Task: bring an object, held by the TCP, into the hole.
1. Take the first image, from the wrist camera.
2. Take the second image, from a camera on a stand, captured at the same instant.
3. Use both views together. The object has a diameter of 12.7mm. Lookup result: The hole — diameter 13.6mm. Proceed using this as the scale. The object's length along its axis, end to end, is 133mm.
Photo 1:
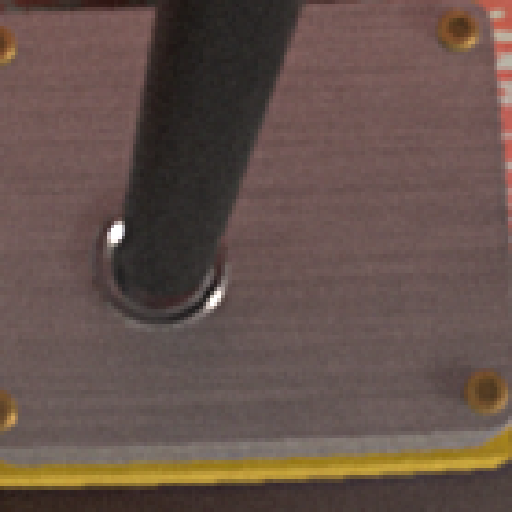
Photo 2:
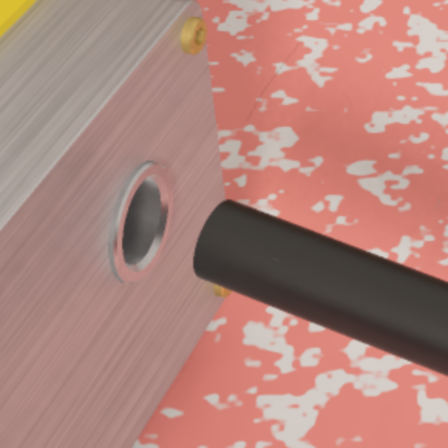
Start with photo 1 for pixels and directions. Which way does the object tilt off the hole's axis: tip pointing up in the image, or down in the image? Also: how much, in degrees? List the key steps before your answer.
Tip at (166, 249)
50 mm back along its center line: (204, 99)
If it were straight, that would be at (139, 143)
The difference has a component of 47.0 px up in the image
At about 9.55 px/mm, that's 47.0 / 9.55 = 4.9 mm
Its rear end leans asin(4.9 / 50) = 6° that way, so its tip points down in the image
Answer: Down, 6 deg

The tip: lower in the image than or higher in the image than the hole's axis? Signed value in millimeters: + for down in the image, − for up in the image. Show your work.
Tip at (166, 249), hole at (159, 260)
Gap along the axis ≈ 12.8 mm
Pushed straight in, it lands at (171, 269)
Its miss has a component of 8.4 px down in the image
Scale that way ≈ 7.12 px/mm
Offset = 8.4 / 7.12 = 1.2 mm
Answer: 1.2
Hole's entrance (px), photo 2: (146, 223)
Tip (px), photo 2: (216, 238)
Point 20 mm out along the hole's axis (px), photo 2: (264, 246)
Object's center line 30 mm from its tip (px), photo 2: (390, 306)
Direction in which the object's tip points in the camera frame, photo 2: [-0.91, -0.29, 0.29]
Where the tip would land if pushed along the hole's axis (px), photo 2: (139, 223)

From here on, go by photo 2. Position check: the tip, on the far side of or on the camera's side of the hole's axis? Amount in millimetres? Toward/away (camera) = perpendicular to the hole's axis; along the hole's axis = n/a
Camera's side, 2.1 mm

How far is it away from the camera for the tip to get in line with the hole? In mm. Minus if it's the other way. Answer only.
2.1

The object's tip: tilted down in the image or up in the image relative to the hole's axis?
Up
